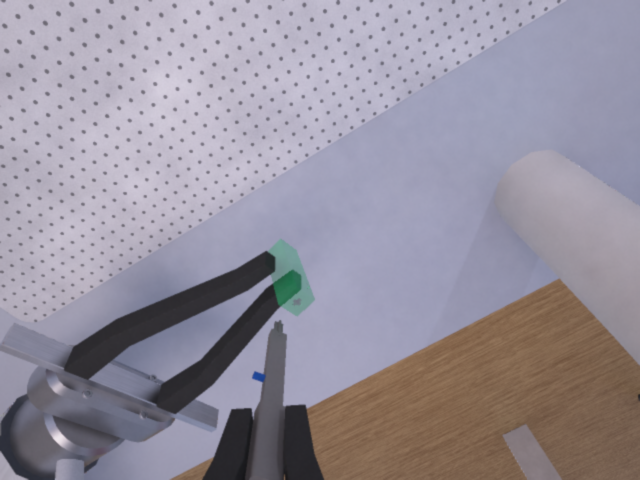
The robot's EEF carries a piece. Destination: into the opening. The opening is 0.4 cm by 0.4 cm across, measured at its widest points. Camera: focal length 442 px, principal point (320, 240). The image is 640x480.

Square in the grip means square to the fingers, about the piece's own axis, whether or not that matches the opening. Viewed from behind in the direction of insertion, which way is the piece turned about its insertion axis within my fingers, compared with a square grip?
Clockwise
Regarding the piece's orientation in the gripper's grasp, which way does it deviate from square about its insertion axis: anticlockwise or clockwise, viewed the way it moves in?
Clockwise
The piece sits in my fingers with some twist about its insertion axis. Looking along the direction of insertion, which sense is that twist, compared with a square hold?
Clockwise
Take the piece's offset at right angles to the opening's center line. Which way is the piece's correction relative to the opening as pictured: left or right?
Right
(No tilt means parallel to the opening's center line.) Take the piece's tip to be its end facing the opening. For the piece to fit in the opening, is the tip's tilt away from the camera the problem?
Yes
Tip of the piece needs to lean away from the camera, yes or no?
No
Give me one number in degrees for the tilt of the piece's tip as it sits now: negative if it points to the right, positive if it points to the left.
-9°
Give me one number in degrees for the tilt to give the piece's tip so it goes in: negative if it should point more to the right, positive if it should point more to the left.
+9°
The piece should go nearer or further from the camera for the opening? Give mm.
Nearer, 7.2 mm.
